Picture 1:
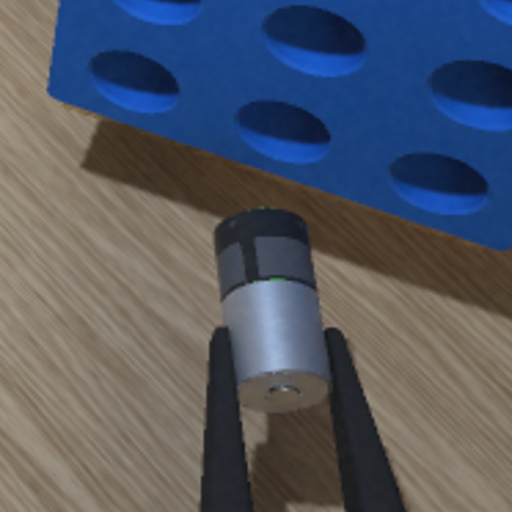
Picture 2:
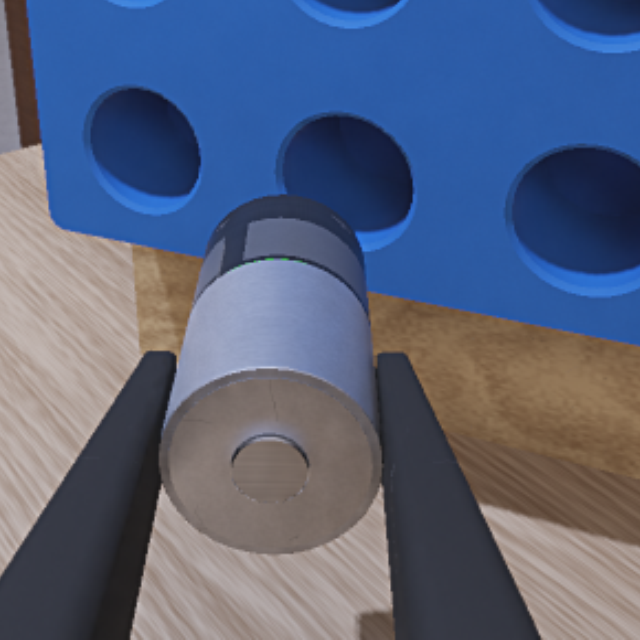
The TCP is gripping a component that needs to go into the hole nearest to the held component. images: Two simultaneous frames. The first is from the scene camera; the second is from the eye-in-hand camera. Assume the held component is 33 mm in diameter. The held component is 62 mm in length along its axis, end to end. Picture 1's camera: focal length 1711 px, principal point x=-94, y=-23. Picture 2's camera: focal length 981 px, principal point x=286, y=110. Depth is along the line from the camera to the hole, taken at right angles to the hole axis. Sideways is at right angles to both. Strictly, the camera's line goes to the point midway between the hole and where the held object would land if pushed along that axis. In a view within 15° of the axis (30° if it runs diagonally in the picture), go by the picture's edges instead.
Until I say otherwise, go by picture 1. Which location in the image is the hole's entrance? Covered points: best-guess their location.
x=282, y=132
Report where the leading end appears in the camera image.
x=259, y=231
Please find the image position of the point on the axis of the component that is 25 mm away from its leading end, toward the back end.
x=268, y=295
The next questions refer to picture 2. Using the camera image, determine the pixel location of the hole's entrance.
x=344, y=183
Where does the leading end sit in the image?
x=284, y=267
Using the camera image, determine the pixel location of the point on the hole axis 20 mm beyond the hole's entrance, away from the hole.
x=313, y=217
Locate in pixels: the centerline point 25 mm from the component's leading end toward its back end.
x=279, y=333
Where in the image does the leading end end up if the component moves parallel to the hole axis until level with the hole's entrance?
x=356, y=186
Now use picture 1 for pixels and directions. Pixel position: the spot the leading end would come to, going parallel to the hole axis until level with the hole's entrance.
x=290, y=135
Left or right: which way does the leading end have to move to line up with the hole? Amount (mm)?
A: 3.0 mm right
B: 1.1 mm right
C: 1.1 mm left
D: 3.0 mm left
D
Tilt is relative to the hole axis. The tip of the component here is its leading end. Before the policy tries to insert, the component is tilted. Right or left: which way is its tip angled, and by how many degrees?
Left, 22 degrees
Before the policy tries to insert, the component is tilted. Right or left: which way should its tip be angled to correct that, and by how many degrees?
Right, 22 degrees
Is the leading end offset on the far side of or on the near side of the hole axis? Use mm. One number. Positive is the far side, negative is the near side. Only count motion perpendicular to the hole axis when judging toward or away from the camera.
0.5
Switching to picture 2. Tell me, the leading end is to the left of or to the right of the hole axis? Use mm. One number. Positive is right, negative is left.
2.7
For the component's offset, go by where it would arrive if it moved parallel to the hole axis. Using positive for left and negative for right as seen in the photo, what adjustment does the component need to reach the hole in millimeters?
+2.7 mm
